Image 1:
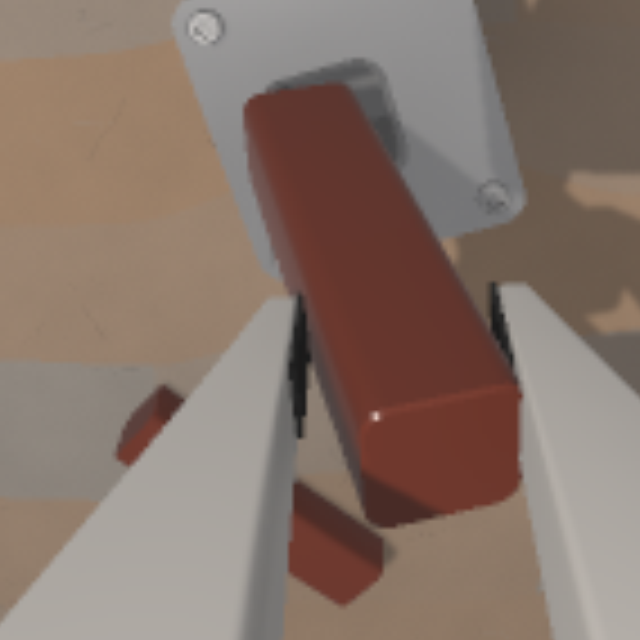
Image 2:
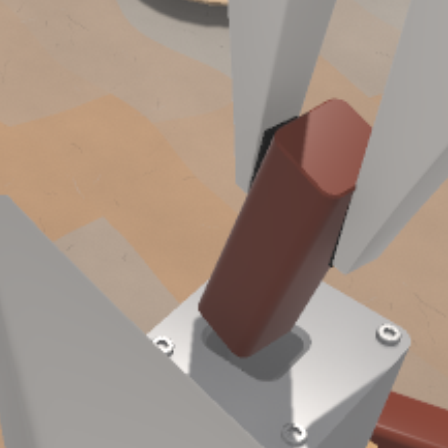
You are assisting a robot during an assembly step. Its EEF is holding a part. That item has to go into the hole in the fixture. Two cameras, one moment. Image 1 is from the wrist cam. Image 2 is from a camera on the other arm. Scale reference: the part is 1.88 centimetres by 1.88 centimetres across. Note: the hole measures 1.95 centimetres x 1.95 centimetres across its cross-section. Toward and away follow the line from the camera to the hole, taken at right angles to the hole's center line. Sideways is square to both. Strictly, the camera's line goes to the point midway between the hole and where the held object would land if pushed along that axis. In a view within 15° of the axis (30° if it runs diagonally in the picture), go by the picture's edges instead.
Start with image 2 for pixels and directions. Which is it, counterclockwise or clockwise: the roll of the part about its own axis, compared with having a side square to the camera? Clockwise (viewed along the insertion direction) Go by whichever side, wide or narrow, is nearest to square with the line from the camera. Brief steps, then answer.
Across its tip, its midline runs from (222, 288) to (267, 343)
Square to the camera, that would run from (212, 299) to (277, 332)
So it's rolled about 26° clockwise
Answer: Clockwise
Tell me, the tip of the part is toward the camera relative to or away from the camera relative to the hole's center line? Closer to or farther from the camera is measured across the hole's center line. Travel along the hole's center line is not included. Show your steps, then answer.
Image 2: tip at (245, 315), hole at (256, 339)
Image 1: tip at (301, 136), hole at (333, 130)
Let g be the gap along the axis, d the offset away from image 2's camera, and s the offset to the right in image 2
s ≈ -4.2 mm
In image 2 it looks 4.8 mm out along the axis: 0.69 g + 0.73 d + 0.01 s = 4.8
In image 1 it looks 1.6 mm out along the axis: 0.31 g - 0.68 d - 0.67 s = 1.6
Solving: g = 3.5 mm, d = 3.4 mm
Answer: Away
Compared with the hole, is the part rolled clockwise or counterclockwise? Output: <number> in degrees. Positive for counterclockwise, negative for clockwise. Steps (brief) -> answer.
Across its tip, its midline runs from (222, 288) to (267, 343)
Matched to the hole, that would run from (216, 293) to (273, 338)
So it's rolled about 13° clockwise
Answer: -13
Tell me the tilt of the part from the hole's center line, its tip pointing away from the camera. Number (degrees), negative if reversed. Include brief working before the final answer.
Tip at (245, 315)
50 mm back along its center line: (297, 218)
If it were straight, that would be at (288, 166)
The difference has a component of 40.3 px toward the camera
At about 2.93 px/mm, that's 40.3 / 2.93 = 13.8 mm
Its back end leans asin(13.8 / 50) = 16° that way, so its tip points away from the camera
Answer: +16
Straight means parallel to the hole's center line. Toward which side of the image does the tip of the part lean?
Left
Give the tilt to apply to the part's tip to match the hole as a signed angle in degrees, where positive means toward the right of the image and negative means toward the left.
+6°
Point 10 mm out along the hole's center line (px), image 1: (332, 149)
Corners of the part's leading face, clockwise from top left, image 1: (243, 97), (350, 81), (355, 173), (253, 190)
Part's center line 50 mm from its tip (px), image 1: (377, 309)
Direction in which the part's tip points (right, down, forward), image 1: [-0.28, -0.58, 0.77]
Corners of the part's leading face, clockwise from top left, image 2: (195, 305), (249, 272), (295, 325), (240, 360)
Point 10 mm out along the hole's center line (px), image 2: (264, 312)
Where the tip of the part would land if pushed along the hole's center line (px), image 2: (242, 324)
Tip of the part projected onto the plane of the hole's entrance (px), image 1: (302, 130)
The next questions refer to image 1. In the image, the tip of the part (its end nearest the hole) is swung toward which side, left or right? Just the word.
left
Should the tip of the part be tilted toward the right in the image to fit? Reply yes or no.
yes
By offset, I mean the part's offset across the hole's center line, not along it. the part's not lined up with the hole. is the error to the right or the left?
to the left
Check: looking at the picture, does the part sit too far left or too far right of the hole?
Too far left
